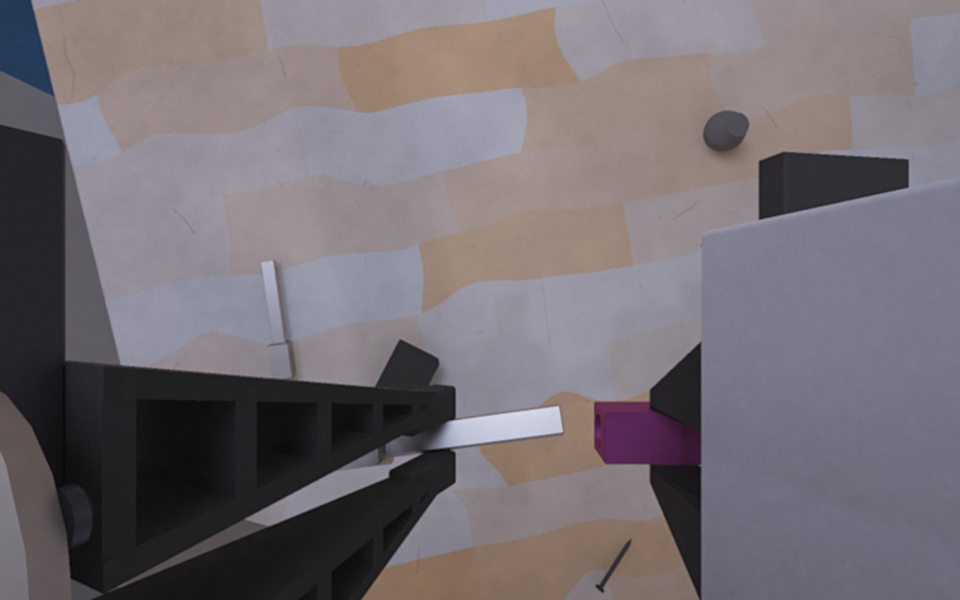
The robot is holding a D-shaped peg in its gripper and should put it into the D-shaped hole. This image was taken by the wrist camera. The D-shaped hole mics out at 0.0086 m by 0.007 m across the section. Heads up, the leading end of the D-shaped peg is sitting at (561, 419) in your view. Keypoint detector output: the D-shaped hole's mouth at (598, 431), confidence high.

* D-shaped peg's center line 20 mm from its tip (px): (482, 430)
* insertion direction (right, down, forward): [1.00, 0.00, -0.03]
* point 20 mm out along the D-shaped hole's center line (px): (519, 430)
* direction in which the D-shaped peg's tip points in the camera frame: [0.98, -0.16, -0.10]
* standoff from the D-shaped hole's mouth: 9.6 mm
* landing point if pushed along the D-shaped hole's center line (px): (600, 419)
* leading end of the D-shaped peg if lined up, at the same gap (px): (560, 430)
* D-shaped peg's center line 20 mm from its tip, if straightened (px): (481, 419)
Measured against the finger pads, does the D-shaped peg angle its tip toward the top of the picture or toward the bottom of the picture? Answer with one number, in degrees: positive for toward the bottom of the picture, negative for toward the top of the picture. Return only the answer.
-9.0
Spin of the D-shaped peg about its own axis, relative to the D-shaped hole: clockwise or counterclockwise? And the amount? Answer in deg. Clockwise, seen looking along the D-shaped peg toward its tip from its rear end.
16.8 degrees counterclockwise
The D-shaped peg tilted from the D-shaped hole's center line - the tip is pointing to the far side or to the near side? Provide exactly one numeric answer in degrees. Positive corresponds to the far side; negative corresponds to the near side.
-6.1
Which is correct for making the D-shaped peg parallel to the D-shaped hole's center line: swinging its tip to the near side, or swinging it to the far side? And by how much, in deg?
6.1 degrees to the far side
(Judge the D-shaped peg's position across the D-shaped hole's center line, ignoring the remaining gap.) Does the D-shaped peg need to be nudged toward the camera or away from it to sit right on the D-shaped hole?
Away from it
